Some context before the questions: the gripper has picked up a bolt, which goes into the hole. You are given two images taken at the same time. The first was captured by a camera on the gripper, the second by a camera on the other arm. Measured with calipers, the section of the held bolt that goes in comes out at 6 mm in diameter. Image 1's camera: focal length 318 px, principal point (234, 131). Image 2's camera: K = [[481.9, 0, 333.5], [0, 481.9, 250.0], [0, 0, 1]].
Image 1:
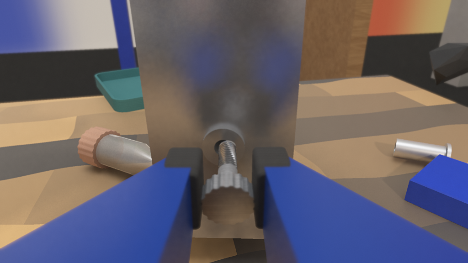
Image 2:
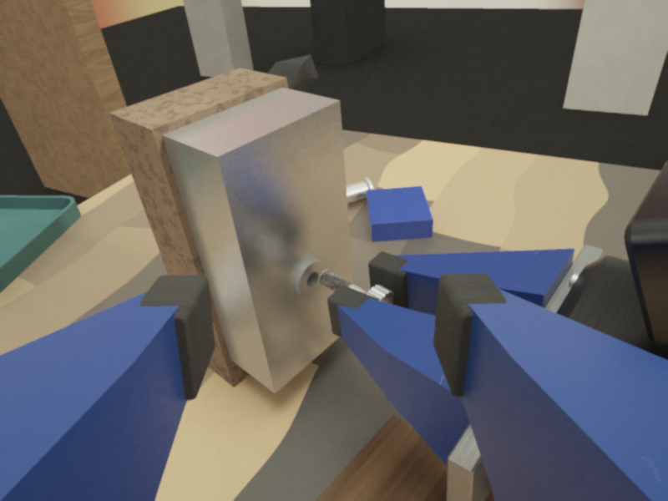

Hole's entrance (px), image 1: (223, 148)
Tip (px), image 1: (227, 147)
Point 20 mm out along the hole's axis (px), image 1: (218, 180)
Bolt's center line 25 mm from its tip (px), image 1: (227, 200)
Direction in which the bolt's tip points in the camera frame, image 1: [-0.02, -0.53, 0.85]
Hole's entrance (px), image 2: (312, 279)
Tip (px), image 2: (323, 276)
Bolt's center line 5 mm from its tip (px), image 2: (333, 282)
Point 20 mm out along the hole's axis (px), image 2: (352, 300)
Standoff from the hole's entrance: 4.2 mm
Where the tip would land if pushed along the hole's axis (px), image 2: (315, 272)
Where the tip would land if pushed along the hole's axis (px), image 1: (228, 141)
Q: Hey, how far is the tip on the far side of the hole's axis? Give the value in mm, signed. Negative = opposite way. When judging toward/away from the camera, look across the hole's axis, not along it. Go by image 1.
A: -2.7
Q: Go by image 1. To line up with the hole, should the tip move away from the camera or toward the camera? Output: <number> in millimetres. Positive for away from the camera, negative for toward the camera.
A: 2.7
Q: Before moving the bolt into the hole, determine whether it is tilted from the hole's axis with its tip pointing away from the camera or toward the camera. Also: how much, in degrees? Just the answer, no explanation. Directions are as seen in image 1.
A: Toward, 6°
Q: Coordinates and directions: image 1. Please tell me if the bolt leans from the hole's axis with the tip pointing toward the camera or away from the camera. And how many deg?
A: Toward, 6°
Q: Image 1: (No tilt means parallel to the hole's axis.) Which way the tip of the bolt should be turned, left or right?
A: It should be turned to the right.
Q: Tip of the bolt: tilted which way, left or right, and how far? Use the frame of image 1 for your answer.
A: 4° to the left
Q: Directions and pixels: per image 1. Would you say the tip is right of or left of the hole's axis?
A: Right
